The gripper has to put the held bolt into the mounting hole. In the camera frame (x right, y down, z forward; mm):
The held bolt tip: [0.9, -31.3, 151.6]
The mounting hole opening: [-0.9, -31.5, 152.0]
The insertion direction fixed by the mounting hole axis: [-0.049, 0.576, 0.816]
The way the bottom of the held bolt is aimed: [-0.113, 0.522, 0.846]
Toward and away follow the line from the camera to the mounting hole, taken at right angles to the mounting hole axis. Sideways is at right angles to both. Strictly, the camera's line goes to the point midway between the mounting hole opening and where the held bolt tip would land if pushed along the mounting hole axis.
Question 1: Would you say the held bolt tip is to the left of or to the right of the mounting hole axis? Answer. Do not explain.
Right
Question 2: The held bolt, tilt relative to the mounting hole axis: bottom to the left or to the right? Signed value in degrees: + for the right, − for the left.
-4
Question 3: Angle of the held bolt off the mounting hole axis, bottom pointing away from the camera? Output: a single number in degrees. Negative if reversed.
3
